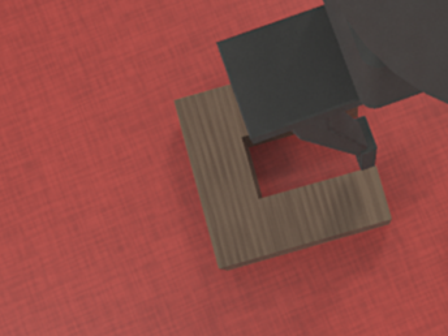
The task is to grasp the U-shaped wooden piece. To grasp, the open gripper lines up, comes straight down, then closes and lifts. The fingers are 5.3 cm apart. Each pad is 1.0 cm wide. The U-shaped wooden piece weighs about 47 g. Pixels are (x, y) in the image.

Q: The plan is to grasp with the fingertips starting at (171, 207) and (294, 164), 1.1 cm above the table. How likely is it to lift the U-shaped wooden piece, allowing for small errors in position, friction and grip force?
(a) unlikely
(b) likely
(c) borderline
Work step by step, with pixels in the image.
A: Way in: clear.
The fingers overlap it by 1.0 cm from their tips.
Width at the pads: 2.2 cm
Once gripped, the pads press on it head-on.
Weight: about 47 g
Center of mass: (275, 166), 2.2 cm horizontally from the middle of where it's gripped
The pads can hold that.
Answer: b
